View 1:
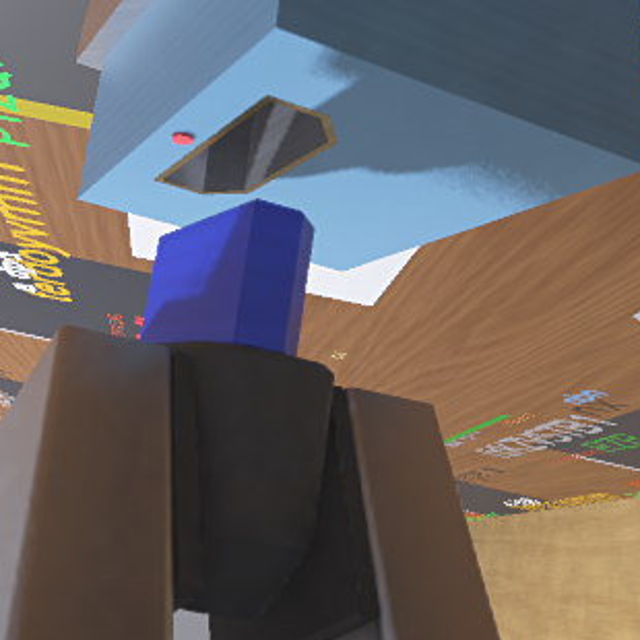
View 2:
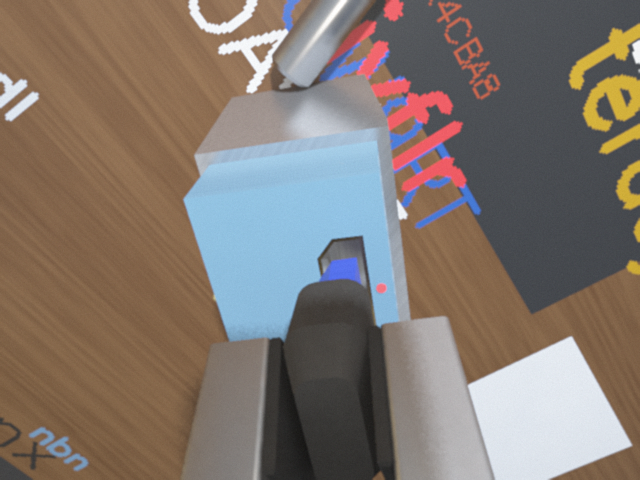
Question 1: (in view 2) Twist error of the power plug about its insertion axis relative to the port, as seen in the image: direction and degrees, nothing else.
counterclockwise 2°
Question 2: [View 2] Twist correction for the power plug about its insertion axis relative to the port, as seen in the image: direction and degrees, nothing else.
clockwise 2°
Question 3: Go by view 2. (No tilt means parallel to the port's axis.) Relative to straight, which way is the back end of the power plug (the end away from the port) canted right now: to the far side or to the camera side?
Camera side
